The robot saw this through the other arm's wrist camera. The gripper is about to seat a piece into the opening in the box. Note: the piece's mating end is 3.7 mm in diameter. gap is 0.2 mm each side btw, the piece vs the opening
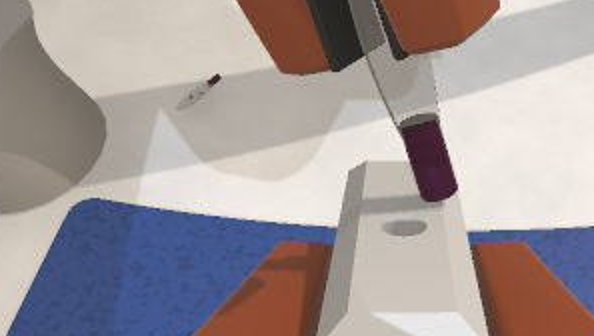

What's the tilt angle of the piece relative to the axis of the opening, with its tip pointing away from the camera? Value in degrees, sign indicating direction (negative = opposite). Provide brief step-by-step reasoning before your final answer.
If it were straight, the piece would be seen about 66° from end-on
It's seen about 65° from end-on
Its tail end leans 66 - 65 = 1° toward the camera, so its tip points away from the camera
Answer: 1
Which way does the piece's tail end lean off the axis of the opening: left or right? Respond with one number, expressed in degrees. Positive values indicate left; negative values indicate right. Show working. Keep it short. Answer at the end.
Tip at [439, 193]
10 mm back along its center line: [412, 100]
If it were straight, that would be at [440, 96]
The difference has a component of 29.0 px left
At about 10.81 px/mm, that's 29.0 / 10.81 = 2.7 mm
Its tail end leans asin(2.7 / 10) = 16° that way, so its tip points right
Answer: 16
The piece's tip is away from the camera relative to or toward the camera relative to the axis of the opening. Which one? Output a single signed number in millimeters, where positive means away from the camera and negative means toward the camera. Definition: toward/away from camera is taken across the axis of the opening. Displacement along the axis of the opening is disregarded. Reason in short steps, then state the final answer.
Tip at [439, 193], opening at [404, 226]
Gap along the axis ≈ 0.7 mm
Pushed straight in, it lands at [439, 199]
Its miss has a component of 26.4 px away from the camera
Scale that way ≈ 4.51 px/mm
Offset = 26.4 / 4.51 = 5.9 mm
Answer: 5.9
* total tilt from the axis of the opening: 16°
